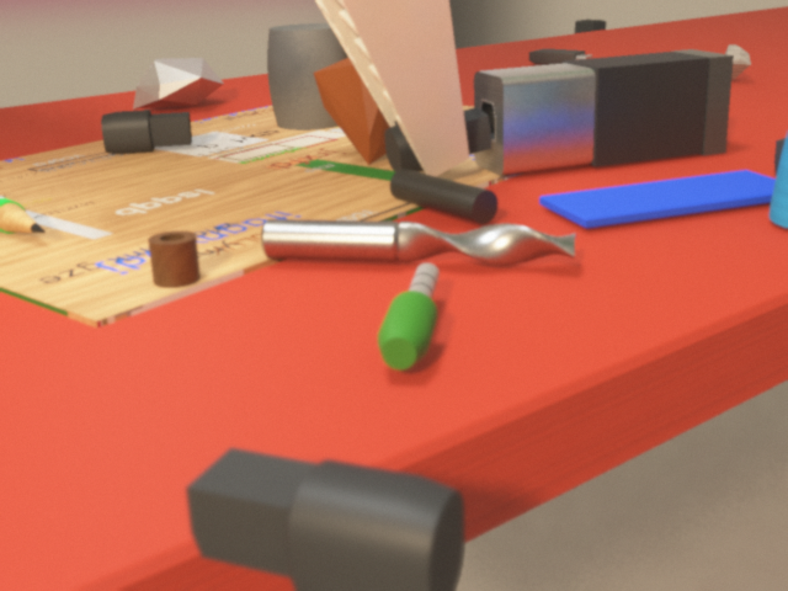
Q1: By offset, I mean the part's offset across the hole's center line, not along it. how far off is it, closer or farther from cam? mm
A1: closer, 2.8 mm
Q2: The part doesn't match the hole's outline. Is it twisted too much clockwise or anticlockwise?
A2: clockwise
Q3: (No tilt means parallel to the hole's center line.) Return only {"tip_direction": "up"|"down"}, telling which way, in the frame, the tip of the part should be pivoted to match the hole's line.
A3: {"tip_direction": "down"}
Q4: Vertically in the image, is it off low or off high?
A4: Low
